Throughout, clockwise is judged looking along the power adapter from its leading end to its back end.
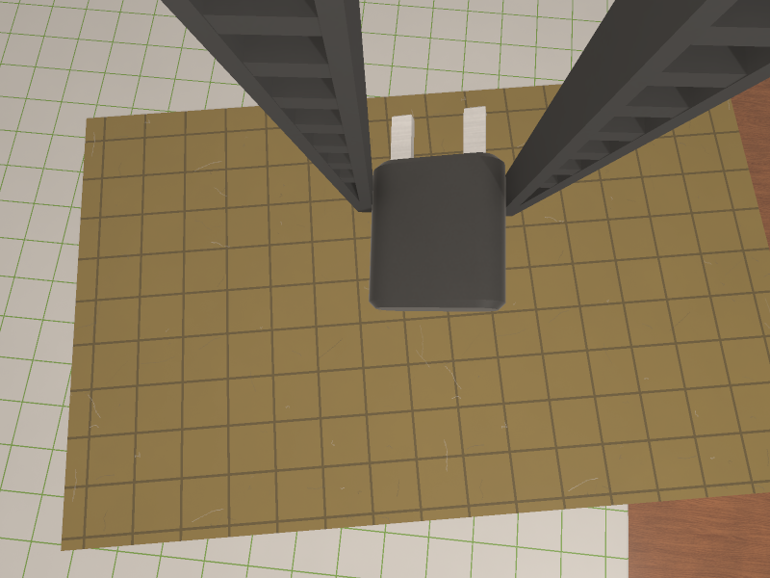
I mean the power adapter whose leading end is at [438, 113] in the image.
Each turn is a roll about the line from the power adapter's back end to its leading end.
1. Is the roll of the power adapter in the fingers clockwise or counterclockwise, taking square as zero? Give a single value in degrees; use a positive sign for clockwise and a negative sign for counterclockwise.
+15.4
